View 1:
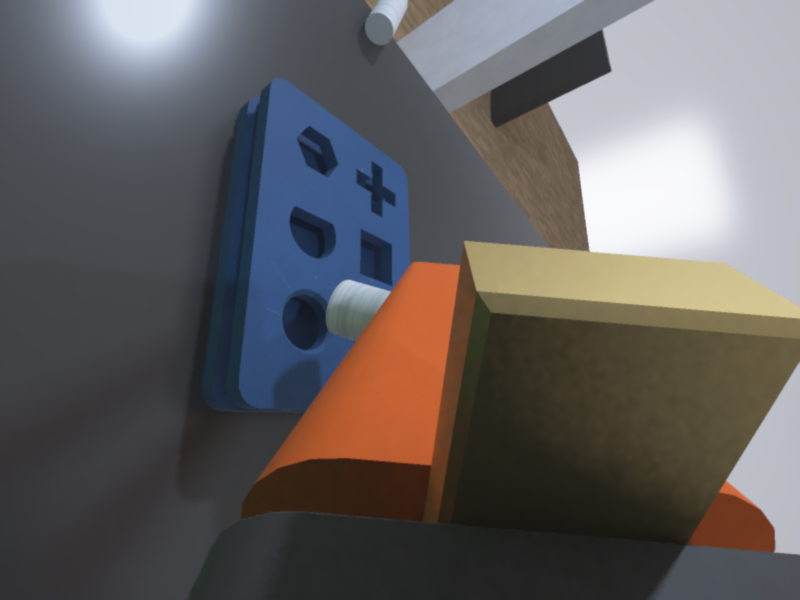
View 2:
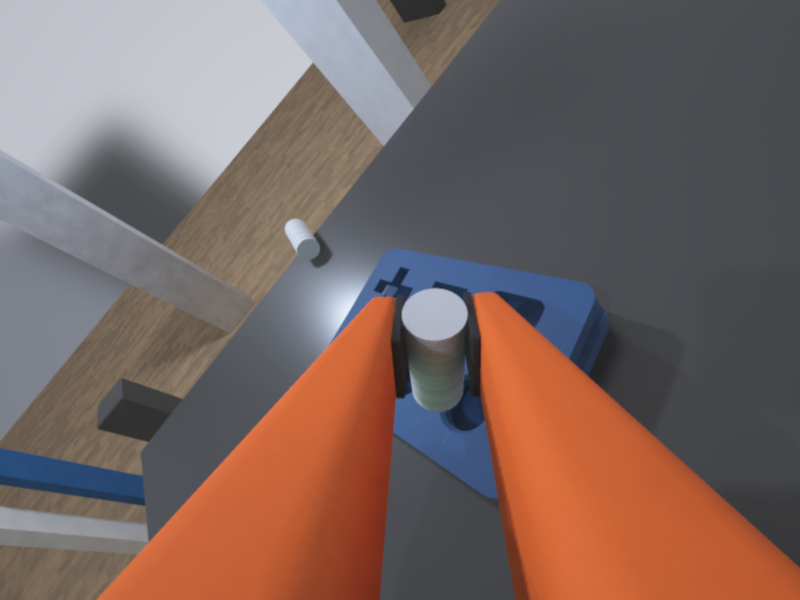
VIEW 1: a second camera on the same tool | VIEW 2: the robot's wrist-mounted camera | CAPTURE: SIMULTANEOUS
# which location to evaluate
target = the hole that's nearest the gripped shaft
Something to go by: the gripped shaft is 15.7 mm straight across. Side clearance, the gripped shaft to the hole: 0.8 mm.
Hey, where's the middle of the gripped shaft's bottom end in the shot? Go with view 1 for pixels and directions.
(342, 306)
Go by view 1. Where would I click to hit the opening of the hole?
(309, 321)
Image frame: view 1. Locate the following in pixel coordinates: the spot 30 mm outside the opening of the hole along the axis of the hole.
(384, 301)
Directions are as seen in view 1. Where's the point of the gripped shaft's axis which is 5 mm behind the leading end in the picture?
(357, 311)
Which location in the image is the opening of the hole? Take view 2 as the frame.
(465, 403)
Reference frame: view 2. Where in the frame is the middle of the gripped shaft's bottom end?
(437, 387)
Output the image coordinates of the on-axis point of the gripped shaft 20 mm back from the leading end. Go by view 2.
(436, 353)
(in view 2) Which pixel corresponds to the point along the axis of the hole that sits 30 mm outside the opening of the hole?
(414, 370)
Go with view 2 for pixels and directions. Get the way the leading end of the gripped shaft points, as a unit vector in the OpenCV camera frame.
[0.08, 0.66, 0.75]
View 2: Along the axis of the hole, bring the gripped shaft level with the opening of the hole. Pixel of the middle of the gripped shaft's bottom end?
(461, 402)
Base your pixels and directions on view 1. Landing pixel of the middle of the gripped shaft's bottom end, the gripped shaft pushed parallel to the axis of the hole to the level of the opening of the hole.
(307, 316)
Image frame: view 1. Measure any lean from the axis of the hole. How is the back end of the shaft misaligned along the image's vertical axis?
Tilted down
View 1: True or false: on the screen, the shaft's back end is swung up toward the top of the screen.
False
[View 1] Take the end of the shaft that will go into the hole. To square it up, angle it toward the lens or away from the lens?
Away from the lens
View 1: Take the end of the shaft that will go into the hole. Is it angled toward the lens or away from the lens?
Toward the lens
